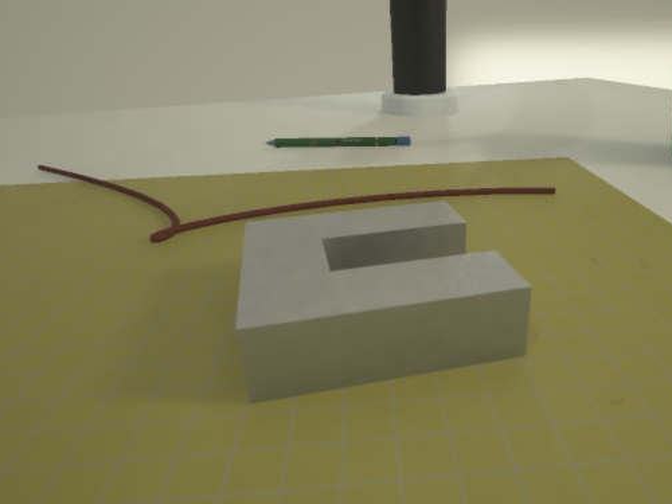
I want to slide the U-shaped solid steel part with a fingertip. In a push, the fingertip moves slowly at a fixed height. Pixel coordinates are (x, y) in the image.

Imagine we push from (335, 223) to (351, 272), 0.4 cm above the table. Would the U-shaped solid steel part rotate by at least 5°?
No.
